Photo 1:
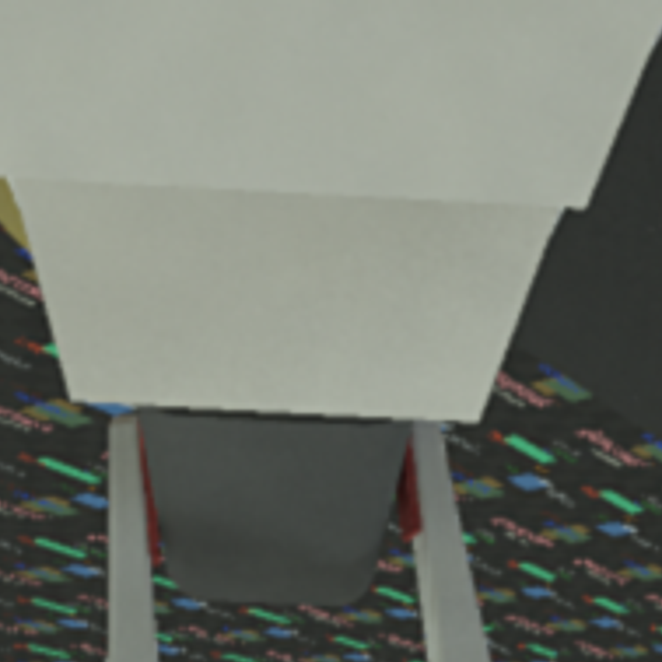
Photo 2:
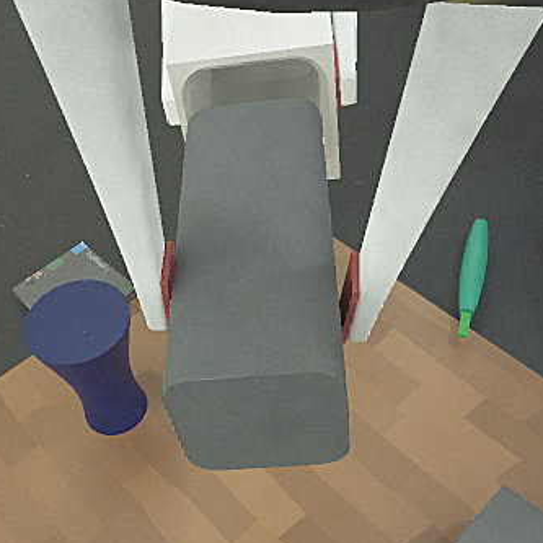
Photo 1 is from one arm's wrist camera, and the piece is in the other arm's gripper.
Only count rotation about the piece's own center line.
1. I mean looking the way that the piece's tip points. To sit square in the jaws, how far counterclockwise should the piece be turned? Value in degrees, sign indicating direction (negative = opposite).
-9
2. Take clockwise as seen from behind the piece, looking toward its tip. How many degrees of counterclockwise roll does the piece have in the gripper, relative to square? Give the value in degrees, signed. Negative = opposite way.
9
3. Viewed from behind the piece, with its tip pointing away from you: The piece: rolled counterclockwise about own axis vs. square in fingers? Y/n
Yes
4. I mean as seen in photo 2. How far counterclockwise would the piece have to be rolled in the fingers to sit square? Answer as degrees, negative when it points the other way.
-9
